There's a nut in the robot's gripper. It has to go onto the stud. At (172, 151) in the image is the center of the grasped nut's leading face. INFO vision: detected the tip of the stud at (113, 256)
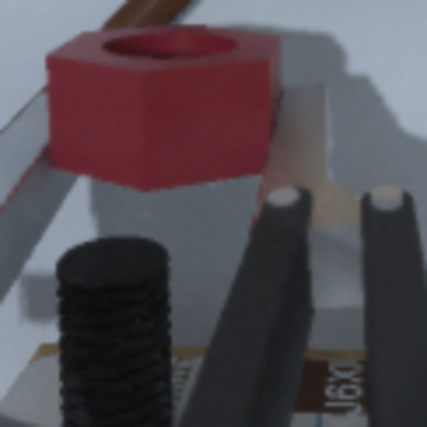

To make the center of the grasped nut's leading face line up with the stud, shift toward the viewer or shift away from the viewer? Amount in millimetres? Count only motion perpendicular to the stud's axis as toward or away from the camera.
away, 20.9 mm
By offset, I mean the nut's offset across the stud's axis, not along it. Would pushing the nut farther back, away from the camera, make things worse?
No
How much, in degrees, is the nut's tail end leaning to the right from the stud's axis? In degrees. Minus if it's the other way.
0
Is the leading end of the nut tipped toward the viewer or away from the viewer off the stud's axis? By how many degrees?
0 deg
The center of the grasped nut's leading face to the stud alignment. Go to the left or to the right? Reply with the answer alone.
left
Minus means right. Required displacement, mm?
12.0 mm
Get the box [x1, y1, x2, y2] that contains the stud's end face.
[59, 235, 165, 278]
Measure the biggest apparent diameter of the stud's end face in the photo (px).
106 px
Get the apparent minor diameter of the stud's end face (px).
42 px
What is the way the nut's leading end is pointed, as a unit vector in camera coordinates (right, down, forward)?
[-0.02, 0.98, 0.18]
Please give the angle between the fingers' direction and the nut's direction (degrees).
99 deg
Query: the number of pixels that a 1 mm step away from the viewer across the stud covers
1.9
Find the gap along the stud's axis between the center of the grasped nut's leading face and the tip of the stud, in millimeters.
28.9 mm
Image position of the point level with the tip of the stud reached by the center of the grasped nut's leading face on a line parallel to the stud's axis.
(175, 295)
